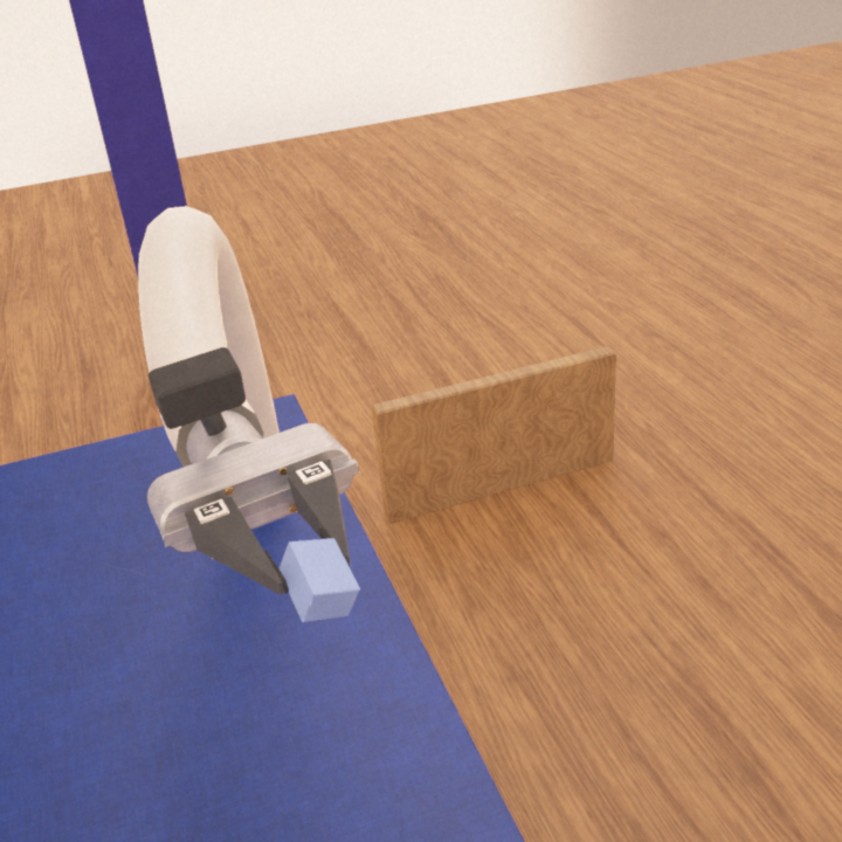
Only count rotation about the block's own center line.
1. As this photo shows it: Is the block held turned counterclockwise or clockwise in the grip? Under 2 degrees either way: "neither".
clockwise
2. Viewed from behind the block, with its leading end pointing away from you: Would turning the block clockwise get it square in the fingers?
yes
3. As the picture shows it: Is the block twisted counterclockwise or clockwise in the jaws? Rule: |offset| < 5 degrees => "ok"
clockwise
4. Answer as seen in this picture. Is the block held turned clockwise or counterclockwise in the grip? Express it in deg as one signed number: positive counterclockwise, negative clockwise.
-23
